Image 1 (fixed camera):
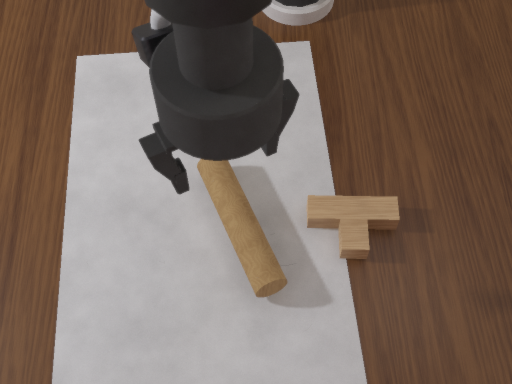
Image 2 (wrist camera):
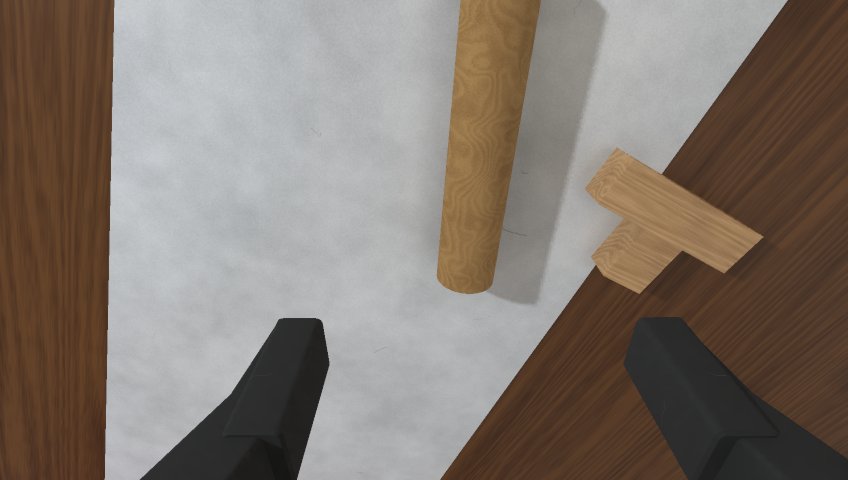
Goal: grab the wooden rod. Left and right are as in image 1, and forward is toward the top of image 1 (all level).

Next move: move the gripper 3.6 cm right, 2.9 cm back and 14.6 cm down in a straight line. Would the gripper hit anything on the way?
Yes
